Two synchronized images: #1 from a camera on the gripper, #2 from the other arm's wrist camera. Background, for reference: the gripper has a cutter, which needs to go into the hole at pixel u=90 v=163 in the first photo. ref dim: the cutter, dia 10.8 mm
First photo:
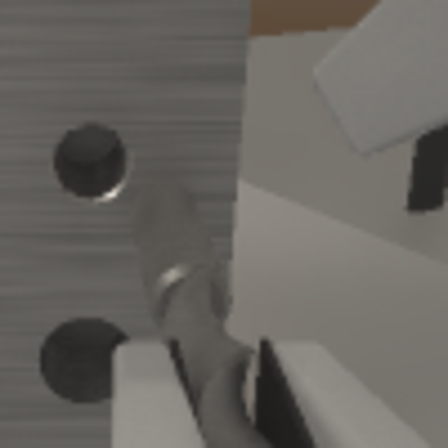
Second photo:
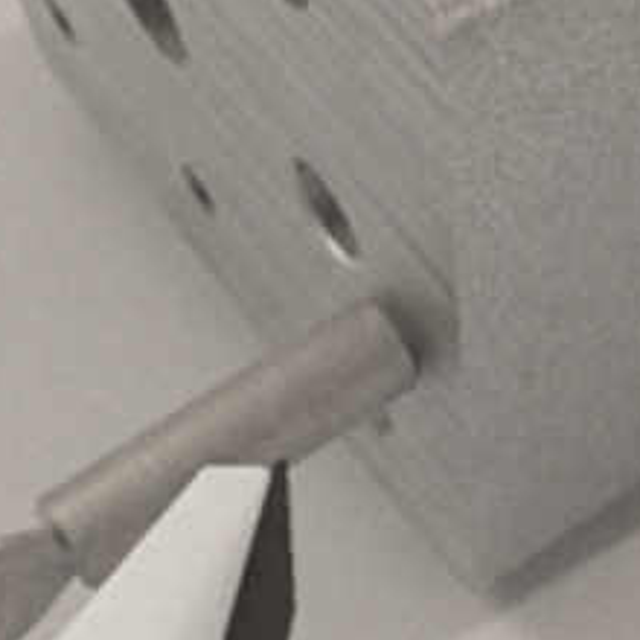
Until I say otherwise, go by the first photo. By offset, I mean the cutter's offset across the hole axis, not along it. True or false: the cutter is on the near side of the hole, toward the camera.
False
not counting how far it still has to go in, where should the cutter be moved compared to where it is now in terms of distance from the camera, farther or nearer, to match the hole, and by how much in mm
nearer, 10 mm
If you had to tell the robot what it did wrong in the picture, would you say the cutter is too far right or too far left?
I'd say it's too far right.
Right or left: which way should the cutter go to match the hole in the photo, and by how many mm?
Left, 9 mm
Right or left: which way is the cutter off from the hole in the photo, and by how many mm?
Right, 9 mm
